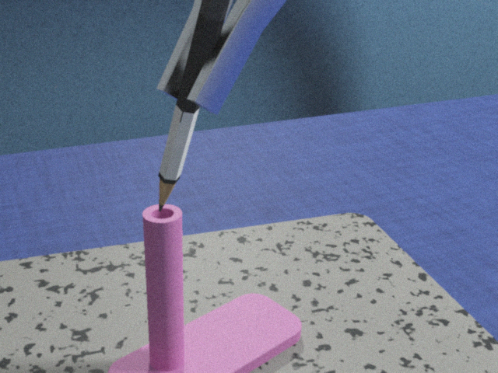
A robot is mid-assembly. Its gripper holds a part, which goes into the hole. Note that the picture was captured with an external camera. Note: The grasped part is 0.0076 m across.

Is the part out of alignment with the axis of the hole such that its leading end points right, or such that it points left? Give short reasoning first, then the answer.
Leading end at (159, 211)
50 mm back along its center line: (188, 104)
If it were straight, that would be at (155, 78)
The difference has a component of 31.4 px right
At about 3.12 px/mm, that's 31.4 / 3.12 = 10.1 mm
Its rear end leans asin(10.1 / 50) = 12° that way, so its leading end points left
Final answer: Left

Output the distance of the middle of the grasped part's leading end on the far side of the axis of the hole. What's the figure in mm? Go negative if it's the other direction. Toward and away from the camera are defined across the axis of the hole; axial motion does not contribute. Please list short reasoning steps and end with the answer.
Leading end at (159, 211), hole at (162, 213)
Gap along the axis ≈ 4.1 mm
Pushed straight in, it lands at (160, 220)
Its miss has a component of 7.5 px closer to the camera
Scale that way ≈ 1.29 px/mm
Offset = 7.5 / 1.29 = 5.8 mm
Final answer: -5.8

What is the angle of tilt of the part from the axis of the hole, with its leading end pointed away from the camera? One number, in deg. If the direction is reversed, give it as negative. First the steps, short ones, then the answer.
If it were straight, the part would be seen about 62° from end-on
It's seen about 44° from end-on
Its rear end leans 62 - 44 = 18° closer to the camera, so its leading end points farther from the camera
Final answer: +18

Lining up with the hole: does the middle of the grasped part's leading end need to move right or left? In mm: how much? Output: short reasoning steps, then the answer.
Leading end at (159, 211), hole at (162, 213)
Gap along the axis ≈ 4.1 mm
Pushed straight in, it lands at (160, 220)
Its miss has a component of 2.4 px left
Scale that way ≈ 2.7 px/mm
Offset = 2.4 / 2.7 = 0.9 mm
Final answer: Right, 0.9 mm
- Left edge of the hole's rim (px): (151, 213)
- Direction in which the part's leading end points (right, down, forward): [-0.27, 0.70, 0.66]
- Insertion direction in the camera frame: [-0.03, 0.90, 0.44]
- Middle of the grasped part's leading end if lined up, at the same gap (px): (162, 203)
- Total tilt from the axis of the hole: 22°
